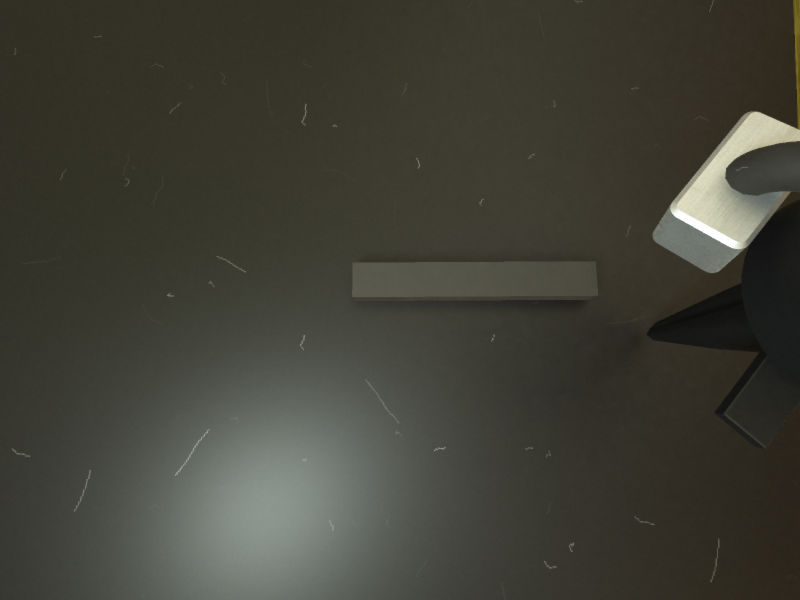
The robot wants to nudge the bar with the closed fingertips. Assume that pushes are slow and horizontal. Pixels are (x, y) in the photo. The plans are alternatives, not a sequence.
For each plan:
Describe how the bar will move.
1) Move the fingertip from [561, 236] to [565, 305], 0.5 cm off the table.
It slides, and turns clockwise by about 20° (seen from above).
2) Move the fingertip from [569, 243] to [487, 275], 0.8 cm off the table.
It slides, and turns clockwise by about 10° (seen from above).
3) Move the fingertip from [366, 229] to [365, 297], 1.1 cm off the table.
It slides, and turns counterclockwise by about 15° (seen from above).
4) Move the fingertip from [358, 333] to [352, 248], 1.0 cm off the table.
It slides, and turns clockwise by about 20° (seen from above).
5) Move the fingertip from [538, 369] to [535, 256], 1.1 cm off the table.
It slides, and turns counterclockwise by about 20° (seen from above).
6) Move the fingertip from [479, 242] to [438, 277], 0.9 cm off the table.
It slides, and turns counterclockwise by about 10° (seen from above).
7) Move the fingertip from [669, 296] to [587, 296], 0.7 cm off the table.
It slides along with almost no turn.
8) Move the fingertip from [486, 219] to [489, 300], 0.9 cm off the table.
It slides, and turns clockwise by about 20° (seen from above).
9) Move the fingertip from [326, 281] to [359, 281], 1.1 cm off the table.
It slides along with almost no turn.
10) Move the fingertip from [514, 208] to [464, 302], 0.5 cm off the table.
It slides, and turns clockwise by about 10° (seen from above).
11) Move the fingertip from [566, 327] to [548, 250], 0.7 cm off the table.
It slides, and turns counterclockwise by about 25° (seen from above).
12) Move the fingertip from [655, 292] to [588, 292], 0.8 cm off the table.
It slides along with almost no turn.
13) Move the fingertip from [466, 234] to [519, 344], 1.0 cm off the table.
It slides, and turns clockwise by about 35° (seen from above).
